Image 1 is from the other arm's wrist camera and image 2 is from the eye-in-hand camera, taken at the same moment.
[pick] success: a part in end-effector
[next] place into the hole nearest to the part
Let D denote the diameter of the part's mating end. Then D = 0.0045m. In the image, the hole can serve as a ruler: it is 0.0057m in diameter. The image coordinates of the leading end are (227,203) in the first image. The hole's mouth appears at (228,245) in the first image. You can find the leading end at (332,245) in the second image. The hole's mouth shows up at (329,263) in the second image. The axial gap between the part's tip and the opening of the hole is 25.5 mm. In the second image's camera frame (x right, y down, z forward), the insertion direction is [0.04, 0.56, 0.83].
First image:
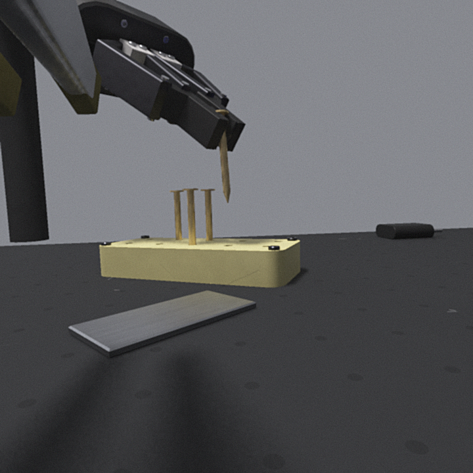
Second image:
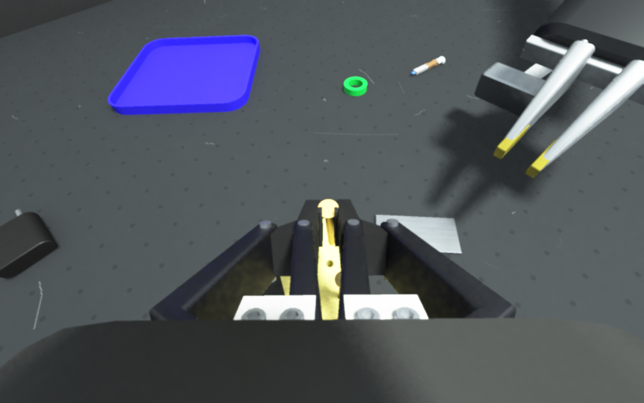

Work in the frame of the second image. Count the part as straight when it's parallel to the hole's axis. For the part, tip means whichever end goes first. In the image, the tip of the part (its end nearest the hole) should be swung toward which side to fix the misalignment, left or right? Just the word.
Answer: left
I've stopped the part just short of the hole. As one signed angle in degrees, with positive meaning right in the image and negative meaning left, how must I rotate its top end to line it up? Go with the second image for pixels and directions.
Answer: 1.8°
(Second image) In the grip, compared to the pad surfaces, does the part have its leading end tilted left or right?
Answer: right
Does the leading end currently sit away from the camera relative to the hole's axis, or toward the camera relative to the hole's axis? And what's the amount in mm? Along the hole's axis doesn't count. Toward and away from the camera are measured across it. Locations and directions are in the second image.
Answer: 2.3 mm away
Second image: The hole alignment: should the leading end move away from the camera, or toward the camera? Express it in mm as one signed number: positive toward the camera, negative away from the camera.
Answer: +2.3
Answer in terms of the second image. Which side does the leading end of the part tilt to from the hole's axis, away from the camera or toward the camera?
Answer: away
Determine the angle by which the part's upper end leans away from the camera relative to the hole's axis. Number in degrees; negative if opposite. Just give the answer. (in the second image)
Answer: -5.7
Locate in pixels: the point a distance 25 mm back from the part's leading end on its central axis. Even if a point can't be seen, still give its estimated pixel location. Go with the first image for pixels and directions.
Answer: (224,160)
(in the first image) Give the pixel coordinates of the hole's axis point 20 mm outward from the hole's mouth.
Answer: (227,212)
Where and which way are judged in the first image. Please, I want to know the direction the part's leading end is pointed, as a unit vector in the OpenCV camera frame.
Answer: [0.08, 1.00, 0.01]
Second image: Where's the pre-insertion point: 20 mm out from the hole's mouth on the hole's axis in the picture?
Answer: (329,252)
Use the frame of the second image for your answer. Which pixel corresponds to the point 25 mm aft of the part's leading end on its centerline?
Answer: (330,230)
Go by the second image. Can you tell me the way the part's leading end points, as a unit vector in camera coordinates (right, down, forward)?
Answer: [0.07, 0.48, 0.88]
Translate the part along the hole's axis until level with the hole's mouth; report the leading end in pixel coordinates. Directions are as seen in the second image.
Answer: (332,260)
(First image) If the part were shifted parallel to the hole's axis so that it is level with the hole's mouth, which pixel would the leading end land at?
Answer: (229,246)
